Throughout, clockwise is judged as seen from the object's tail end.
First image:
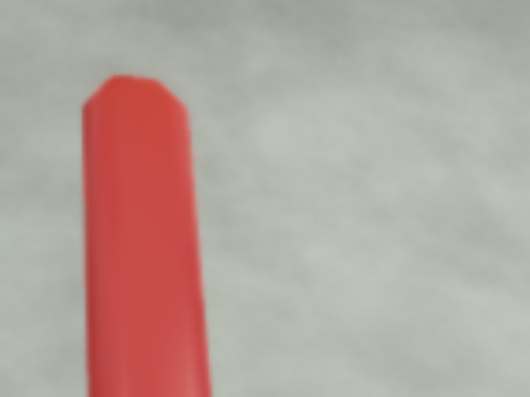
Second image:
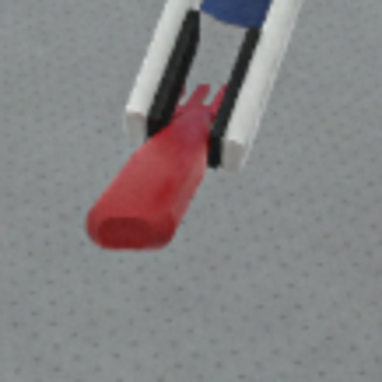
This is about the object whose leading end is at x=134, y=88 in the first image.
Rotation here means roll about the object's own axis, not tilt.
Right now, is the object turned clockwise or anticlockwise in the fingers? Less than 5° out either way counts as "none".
Clockwise
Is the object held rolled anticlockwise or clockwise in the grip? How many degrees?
15.5° clockwise
